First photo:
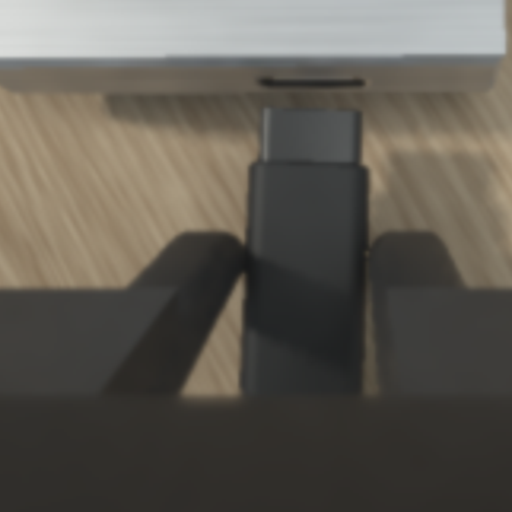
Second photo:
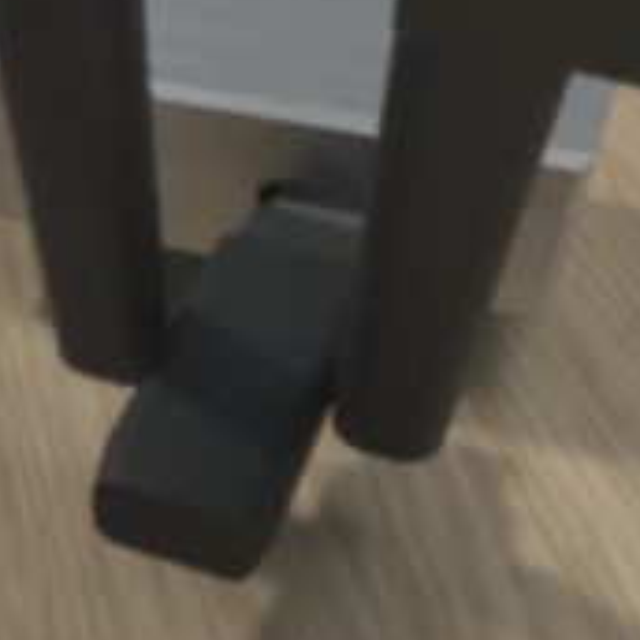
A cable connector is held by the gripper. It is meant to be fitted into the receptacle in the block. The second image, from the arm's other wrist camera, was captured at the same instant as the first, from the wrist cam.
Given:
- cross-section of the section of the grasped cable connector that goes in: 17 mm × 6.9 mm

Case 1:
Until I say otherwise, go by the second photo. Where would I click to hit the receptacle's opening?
[322, 219]
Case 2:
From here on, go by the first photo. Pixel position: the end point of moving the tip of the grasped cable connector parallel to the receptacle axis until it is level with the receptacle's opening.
[312, 82]
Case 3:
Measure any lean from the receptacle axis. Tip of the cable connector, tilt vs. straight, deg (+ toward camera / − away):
2.3°
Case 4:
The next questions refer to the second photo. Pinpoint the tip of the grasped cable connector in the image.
[312, 241]
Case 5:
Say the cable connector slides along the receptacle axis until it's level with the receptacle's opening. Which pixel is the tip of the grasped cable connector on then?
[322, 219]
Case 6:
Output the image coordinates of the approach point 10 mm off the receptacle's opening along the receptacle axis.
[301, 264]
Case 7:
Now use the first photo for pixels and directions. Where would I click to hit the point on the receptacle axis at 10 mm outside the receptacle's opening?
[311, 141]
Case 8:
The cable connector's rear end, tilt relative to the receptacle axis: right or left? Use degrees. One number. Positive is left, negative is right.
1.0
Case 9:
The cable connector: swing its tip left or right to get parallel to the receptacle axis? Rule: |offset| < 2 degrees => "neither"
neither
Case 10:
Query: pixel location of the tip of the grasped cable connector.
[312, 111]
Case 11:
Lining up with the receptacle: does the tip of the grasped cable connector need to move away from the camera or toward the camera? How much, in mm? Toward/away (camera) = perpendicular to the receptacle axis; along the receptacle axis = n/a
0 mm
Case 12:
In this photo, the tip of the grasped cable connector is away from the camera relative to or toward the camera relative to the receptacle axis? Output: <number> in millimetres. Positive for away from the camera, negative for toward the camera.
0
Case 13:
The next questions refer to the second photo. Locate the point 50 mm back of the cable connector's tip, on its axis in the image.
[173, 530]
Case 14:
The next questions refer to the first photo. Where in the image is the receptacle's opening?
[312, 82]
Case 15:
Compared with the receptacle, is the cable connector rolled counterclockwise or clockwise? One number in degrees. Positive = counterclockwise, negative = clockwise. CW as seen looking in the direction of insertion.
-4.4
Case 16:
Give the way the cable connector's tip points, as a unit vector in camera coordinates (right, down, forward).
[0.03, -0.99, 0.12]
